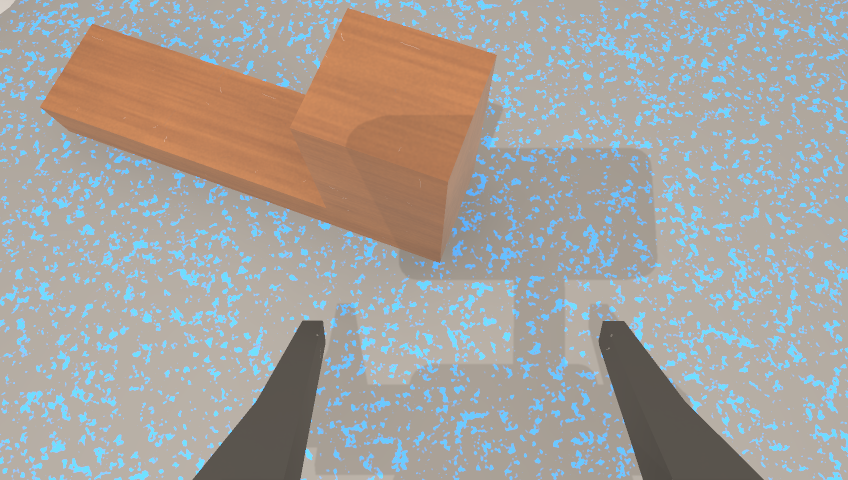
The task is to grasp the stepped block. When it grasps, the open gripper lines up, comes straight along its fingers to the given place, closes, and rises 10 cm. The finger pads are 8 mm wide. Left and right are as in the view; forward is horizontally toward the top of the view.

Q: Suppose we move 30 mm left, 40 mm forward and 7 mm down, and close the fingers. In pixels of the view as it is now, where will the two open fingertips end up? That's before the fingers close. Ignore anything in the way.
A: (232, 195) and (478, 195)

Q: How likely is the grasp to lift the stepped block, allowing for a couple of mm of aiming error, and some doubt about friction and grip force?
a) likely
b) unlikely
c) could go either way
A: a
